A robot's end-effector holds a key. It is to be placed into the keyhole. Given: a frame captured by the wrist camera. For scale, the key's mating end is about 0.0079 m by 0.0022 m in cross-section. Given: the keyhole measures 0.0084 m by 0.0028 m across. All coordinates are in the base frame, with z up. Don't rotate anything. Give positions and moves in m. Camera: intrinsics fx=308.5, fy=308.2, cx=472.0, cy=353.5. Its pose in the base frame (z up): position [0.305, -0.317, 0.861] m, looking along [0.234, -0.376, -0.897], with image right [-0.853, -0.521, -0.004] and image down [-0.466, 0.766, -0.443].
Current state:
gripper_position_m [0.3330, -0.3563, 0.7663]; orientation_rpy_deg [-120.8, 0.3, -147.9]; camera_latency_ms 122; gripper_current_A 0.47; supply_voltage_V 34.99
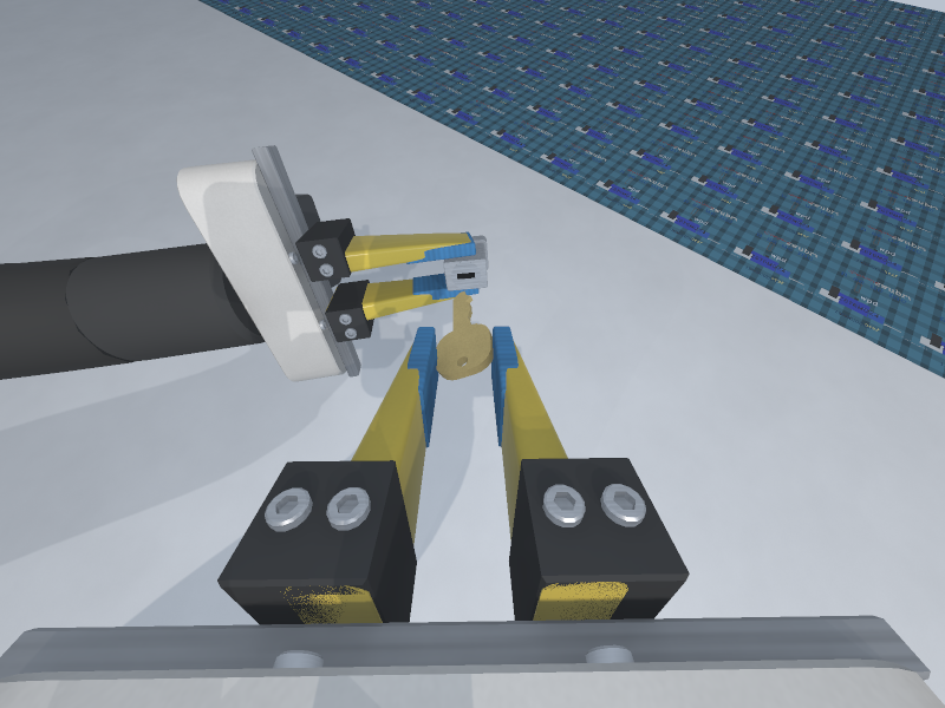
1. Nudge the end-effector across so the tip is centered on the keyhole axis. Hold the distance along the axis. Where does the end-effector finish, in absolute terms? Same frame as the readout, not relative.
[0.3319, -0.3566, 0.7656]

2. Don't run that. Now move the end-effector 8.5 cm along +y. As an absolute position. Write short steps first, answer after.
Now at [0.3330, -0.3563, 0.7663]
Move by [0.0000, 0.0850, 0.0000]
x: 0.3330 + 0.0000 = 0.3330
y: -0.3563 + 0.0850 = -0.2713
z: 0.7663 + 0.0000 = 0.7663
Final answer: [0.3330, -0.2713, 0.7663]
